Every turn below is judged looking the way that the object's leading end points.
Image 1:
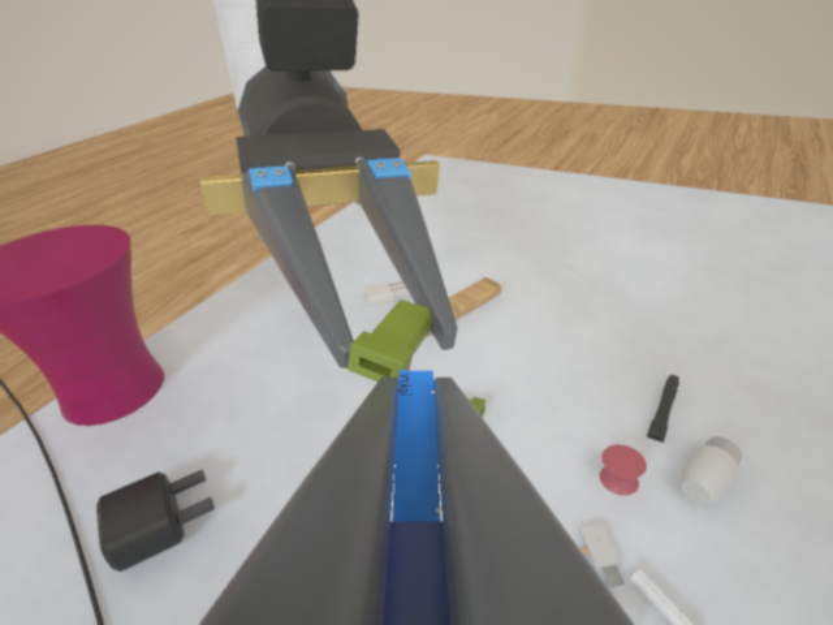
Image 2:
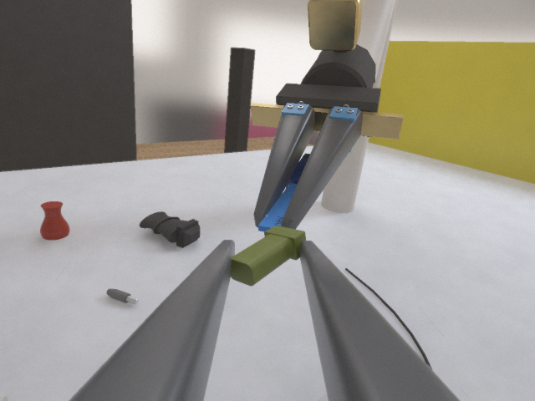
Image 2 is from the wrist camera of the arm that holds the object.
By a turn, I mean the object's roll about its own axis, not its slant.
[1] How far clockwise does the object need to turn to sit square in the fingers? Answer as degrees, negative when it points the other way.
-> 10
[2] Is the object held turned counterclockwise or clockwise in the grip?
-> Counterclockwise
